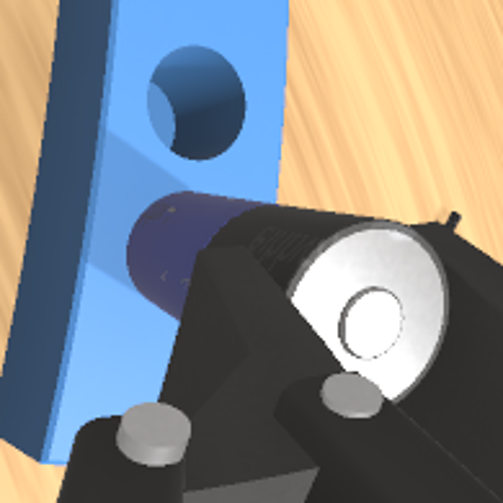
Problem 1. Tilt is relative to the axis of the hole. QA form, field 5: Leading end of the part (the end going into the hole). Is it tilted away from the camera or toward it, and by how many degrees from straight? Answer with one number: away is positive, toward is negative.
13°

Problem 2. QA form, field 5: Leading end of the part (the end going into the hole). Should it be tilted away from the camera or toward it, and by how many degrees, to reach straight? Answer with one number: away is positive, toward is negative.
-13°

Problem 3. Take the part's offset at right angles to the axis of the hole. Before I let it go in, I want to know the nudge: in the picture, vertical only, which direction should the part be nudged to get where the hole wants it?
Up

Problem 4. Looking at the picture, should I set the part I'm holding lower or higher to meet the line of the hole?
higher

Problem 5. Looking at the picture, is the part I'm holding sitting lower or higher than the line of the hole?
lower

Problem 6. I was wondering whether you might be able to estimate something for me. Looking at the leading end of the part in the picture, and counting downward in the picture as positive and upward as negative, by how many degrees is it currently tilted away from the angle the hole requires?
-4°

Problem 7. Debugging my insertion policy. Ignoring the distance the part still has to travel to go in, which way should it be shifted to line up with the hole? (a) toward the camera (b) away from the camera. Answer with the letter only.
b

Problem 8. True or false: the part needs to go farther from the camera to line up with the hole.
True
